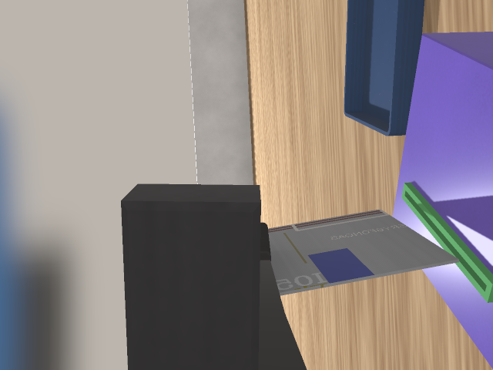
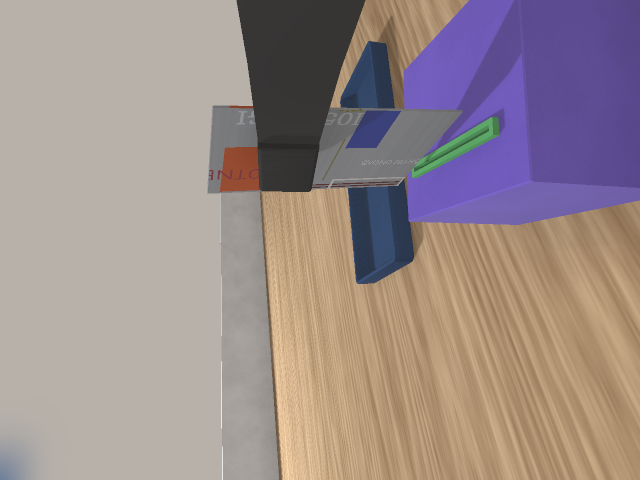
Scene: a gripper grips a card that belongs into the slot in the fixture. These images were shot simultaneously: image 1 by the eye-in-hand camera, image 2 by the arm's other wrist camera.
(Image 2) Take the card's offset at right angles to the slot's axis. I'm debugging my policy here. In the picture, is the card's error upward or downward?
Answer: Downward
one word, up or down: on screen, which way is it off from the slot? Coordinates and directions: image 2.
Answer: down
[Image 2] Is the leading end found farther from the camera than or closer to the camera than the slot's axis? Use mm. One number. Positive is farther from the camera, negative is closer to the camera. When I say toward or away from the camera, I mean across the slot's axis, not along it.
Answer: +2.3
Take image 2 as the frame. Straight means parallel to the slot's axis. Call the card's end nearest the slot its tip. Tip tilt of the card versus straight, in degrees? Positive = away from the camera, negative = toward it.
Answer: +4°
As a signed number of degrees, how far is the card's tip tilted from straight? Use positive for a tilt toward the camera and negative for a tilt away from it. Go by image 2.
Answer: -4°
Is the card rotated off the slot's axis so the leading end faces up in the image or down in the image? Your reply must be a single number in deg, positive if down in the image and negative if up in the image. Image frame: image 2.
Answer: -4
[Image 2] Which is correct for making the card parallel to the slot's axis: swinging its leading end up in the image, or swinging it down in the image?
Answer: Down
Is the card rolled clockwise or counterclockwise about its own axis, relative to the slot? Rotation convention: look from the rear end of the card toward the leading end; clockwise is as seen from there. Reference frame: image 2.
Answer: Counterclockwise
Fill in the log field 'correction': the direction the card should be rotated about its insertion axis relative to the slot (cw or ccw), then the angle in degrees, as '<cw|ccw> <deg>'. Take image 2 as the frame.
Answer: cw 15
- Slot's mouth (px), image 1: (439, 233)
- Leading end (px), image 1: (414, 231)
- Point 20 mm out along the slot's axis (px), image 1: (379, 238)
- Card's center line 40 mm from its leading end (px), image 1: (294, 252)
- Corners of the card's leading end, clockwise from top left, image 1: (382, 209), (456, 257), (456, 260), (382, 212)
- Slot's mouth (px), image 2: (445, 152)
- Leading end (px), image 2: (425, 153)
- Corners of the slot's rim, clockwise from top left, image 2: (413, 167), (488, 125), (488, 131), (414, 172)
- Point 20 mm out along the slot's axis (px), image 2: (400, 148)
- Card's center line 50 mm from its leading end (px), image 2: (308, 154)
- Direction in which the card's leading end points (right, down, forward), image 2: [0.95, -0.07, 0.30]
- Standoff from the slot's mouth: 7.5 mm
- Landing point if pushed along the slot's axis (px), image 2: (442, 154)
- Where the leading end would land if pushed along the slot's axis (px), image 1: (436, 229)
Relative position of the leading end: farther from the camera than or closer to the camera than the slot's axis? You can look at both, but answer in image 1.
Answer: Farther
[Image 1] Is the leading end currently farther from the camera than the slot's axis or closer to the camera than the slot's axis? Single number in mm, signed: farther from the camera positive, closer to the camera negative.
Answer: +2.1
